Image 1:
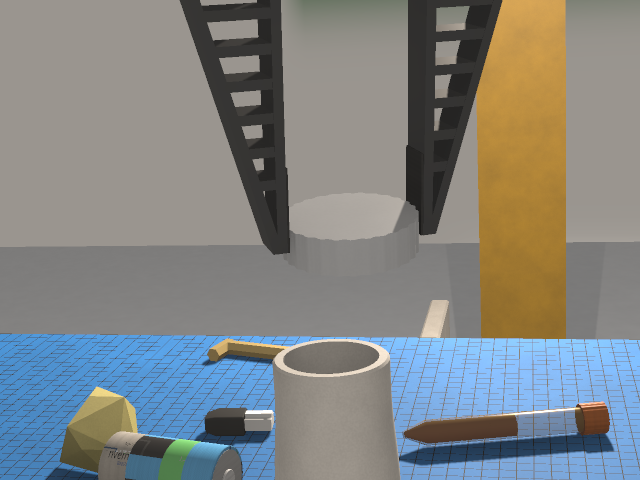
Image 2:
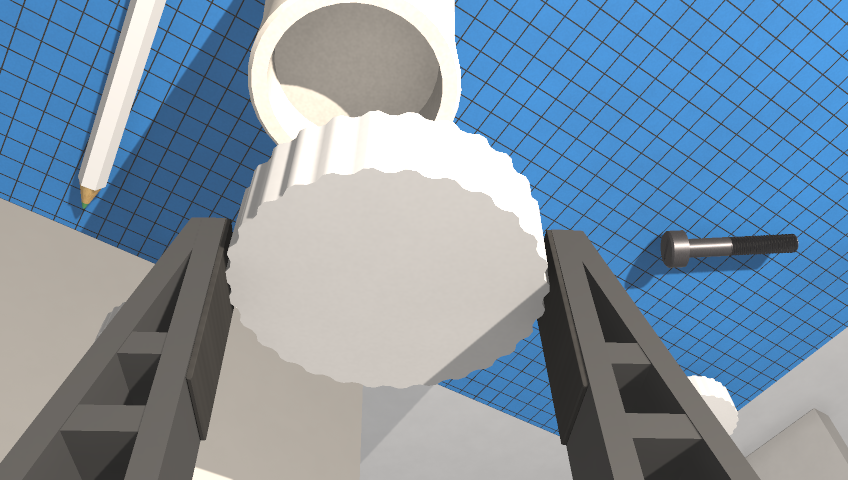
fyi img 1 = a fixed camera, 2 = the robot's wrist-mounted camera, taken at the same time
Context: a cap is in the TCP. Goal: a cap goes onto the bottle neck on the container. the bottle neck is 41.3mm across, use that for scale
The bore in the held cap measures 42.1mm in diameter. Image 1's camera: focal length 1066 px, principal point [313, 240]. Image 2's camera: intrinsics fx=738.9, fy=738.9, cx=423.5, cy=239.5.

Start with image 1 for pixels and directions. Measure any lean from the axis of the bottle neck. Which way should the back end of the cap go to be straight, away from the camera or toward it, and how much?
Away from the camera, 8.1 degrees.
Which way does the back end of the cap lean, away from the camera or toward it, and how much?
Toward the camera, 8.1 degrees.
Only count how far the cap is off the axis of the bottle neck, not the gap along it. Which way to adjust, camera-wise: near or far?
Far.
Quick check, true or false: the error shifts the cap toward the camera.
True
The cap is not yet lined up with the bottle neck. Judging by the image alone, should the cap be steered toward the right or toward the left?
Toward the left
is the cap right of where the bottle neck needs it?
yes
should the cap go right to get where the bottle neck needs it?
no
